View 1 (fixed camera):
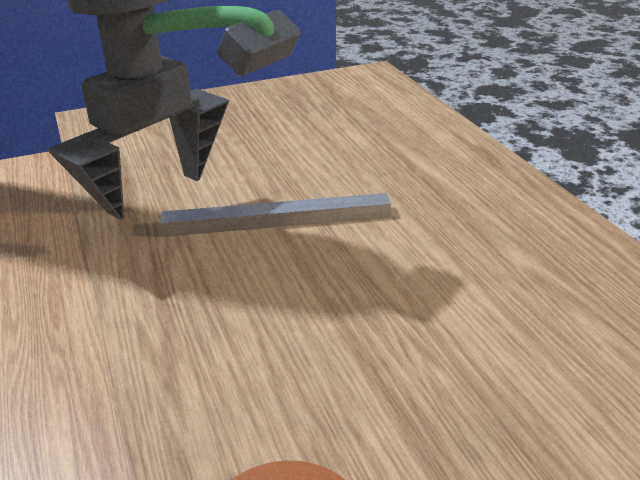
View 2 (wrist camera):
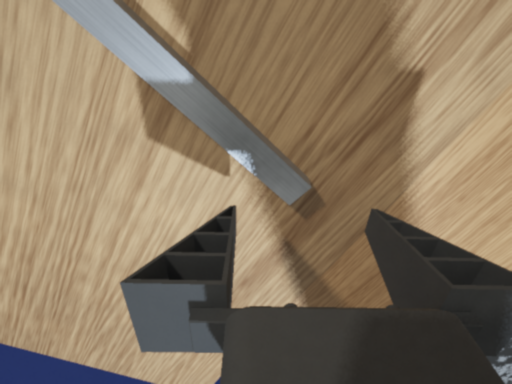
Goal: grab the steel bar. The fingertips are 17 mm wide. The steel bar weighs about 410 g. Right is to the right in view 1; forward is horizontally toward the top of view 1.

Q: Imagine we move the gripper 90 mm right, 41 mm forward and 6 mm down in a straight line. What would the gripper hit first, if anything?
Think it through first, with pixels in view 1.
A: Path of the gripper's tip: (155, 196) to (266, 178)
Height above the table: 33 mm to 27 mm
Nothing is in the way.
Answer: Nothing
